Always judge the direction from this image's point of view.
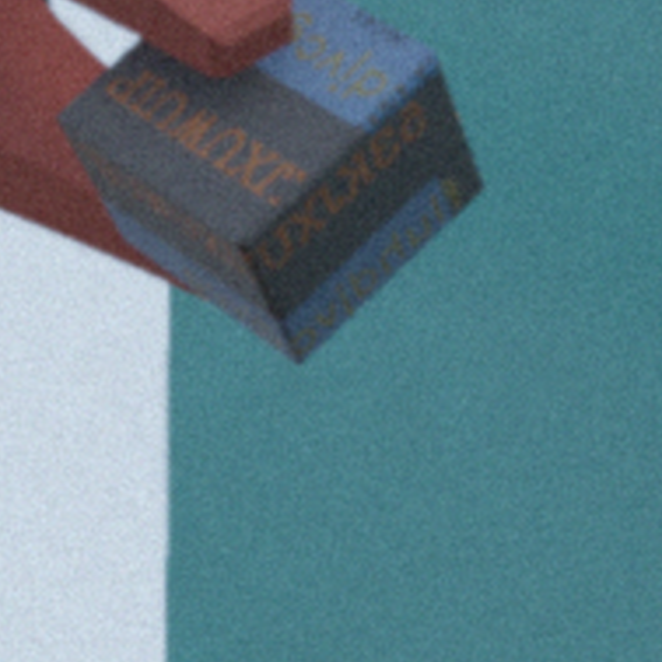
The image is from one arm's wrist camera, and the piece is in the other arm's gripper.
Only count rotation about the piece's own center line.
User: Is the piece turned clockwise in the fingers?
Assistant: no

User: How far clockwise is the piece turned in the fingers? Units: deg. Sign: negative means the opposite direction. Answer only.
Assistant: -18.5
